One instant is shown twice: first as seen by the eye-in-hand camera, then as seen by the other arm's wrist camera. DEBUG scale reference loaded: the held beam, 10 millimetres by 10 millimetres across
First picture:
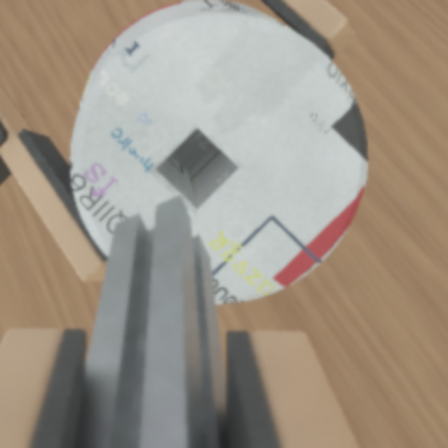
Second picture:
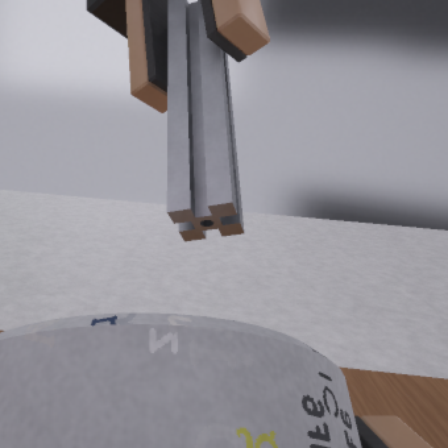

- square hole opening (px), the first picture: [197, 170]
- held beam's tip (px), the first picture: [162, 240]
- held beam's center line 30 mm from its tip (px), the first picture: [158, 371]
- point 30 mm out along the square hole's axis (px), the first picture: [220, 250]
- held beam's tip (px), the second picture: [206, 223]
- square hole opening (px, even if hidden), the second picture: [168, 378]
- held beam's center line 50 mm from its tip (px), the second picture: [197, 19]
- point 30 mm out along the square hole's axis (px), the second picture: [163, 197]
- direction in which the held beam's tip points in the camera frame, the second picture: [-0.03, 0.83, -0.56]
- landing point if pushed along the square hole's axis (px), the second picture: [219, 370]
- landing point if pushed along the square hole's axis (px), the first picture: [156, 182]

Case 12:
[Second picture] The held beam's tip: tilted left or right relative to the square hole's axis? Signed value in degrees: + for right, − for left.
-2

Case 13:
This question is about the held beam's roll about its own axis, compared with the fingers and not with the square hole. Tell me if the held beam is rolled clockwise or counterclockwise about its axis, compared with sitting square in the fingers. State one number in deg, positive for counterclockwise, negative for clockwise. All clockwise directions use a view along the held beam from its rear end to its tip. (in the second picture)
26

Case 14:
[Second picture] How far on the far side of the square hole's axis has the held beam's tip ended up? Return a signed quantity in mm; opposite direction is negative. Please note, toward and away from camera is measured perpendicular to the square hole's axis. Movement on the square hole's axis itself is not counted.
-2.9

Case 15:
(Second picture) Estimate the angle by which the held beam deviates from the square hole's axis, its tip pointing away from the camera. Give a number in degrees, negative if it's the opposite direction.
3

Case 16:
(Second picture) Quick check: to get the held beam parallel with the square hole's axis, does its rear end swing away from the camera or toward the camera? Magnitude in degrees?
away, 3°

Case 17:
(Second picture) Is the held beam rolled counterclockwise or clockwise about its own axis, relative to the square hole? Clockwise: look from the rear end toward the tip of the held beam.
clockwise
